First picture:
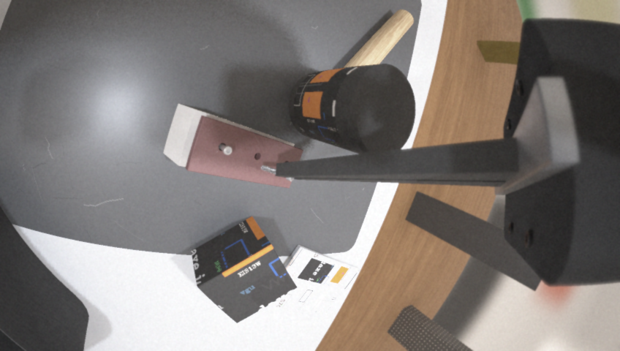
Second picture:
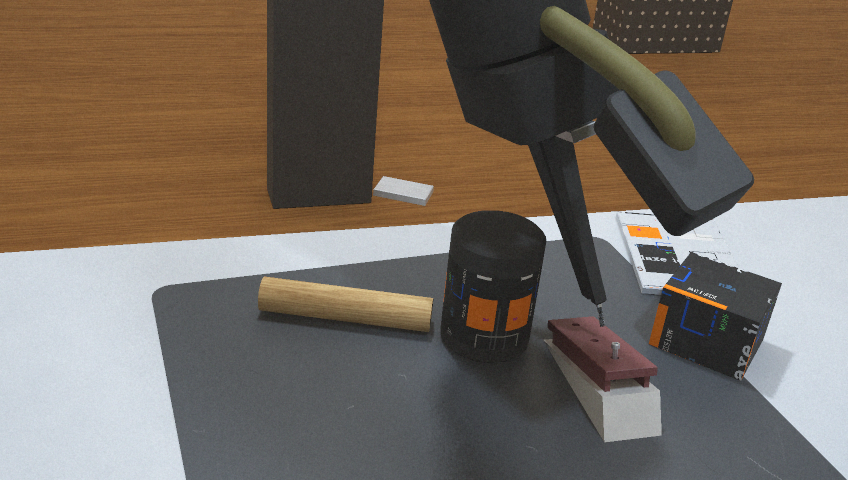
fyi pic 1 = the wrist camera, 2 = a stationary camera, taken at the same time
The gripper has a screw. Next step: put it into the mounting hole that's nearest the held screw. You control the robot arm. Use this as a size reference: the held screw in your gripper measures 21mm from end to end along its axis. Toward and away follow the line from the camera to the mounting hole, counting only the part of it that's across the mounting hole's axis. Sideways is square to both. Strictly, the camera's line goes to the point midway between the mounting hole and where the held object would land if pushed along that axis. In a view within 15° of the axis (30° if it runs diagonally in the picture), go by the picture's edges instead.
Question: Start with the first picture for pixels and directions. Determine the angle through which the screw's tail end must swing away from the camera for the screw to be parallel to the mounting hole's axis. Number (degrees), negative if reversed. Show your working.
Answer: If it were straight, the screw would be seen about 39° from end-on
It's seen about 53° from end-on
Its tail end leans 53 - 39 = 14° further from the camera, so its tip points nearer to the camera
=> -14
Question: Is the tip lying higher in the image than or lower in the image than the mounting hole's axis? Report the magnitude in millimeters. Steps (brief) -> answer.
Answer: Tip at (262, 167), mounting hole at (257, 156)
Gap along the axis ≈ 7.8 mm
Pushed straight in, it lands at (255, 163)
Its miss has a component of 7.0 px toward the bottom of the picture
Scale that way ≈ 1.64 px/mm
Offset = 7.0 / 1.64 = 4.3 mm
=> 4.3 mm lower
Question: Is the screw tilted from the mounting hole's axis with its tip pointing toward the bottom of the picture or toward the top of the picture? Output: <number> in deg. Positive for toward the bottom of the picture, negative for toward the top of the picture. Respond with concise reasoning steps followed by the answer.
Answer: Tip at (262, 167)
10 mm back along its center line: (276, 171)
If it were straight, that would be at (272, 173)
The difference has a component of 2.9 px toward the top of the picture
At about 1.79 px/mm, that's 2.9 / 1.79 = 1.6 mm
Its tail end leans asin(1.6 / 10) = 9° that way, so its tip points toward the bottom of the picture
=> +9
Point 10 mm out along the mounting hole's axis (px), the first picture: (266, 161)
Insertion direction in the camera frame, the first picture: [-0.69, -0.34, 0.64]
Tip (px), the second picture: (602, 326)
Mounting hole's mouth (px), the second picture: (594, 340)
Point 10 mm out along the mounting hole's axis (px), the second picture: (595, 323)
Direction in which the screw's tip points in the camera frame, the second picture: [0.16, 0.99, 0.04]
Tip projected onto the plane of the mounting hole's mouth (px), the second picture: (601, 339)
